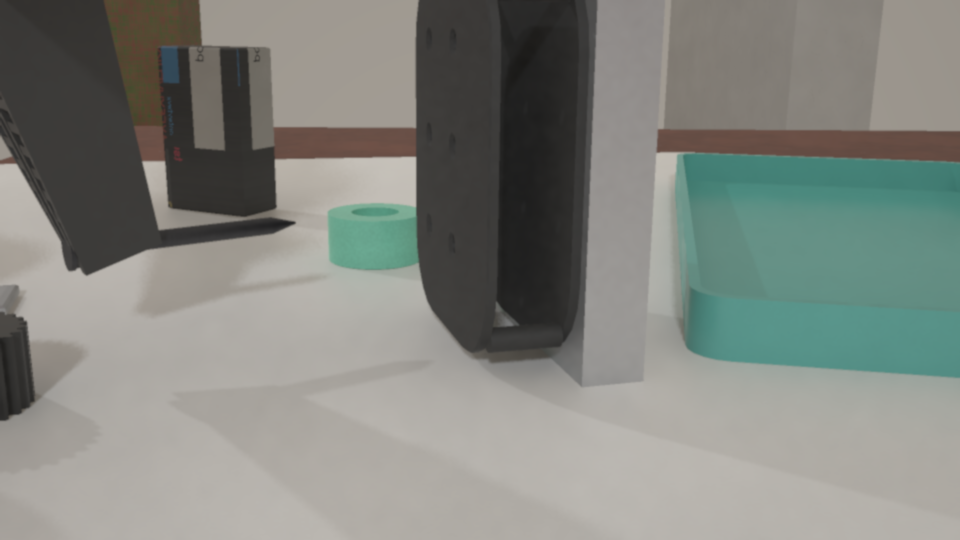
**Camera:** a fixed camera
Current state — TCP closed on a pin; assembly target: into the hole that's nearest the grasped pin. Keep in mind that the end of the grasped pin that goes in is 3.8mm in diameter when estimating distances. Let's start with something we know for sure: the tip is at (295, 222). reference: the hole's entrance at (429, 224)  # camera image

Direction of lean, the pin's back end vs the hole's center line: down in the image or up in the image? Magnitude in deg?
down, 4°
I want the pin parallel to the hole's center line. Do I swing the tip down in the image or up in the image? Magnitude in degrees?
down, 4°
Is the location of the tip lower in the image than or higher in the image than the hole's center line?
higher
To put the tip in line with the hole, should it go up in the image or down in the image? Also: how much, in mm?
down, 1.9 mm
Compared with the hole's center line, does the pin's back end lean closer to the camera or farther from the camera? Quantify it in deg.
closer, 19°
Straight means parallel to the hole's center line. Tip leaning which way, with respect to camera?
Away from the camera.
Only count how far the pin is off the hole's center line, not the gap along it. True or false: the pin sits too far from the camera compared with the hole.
True
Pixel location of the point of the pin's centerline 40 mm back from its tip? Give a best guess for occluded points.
(113, 244)
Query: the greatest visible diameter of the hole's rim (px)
18 px
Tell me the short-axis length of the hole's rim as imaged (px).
4 px
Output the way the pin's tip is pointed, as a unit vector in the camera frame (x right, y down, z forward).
[0.82, -0.14, 0.56]
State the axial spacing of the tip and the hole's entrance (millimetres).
30.3 mm
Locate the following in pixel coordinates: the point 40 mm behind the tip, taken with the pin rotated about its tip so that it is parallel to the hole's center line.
(106, 231)
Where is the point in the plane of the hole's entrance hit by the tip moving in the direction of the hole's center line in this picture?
(426, 216)
